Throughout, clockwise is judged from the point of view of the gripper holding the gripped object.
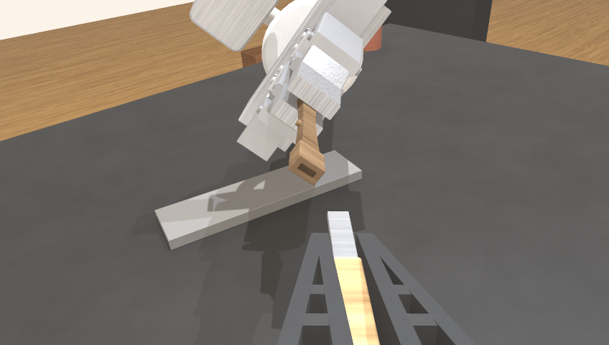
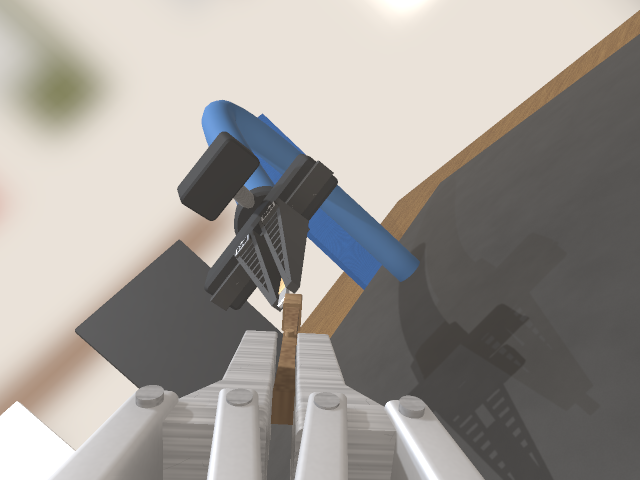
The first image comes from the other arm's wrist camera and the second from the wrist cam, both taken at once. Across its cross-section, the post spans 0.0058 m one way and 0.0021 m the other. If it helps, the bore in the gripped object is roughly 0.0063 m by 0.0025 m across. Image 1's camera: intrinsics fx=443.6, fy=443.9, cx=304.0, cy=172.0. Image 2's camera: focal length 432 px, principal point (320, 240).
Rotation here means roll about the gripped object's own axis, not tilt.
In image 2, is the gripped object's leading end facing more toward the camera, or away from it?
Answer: away
